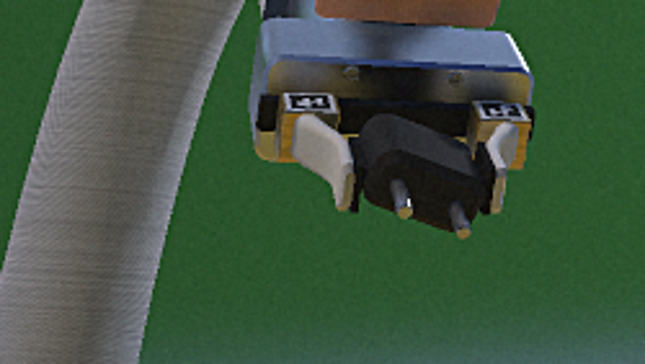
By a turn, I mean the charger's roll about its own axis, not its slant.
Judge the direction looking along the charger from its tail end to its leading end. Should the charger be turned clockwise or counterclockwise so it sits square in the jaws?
clockwise

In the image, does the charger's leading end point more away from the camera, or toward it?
toward
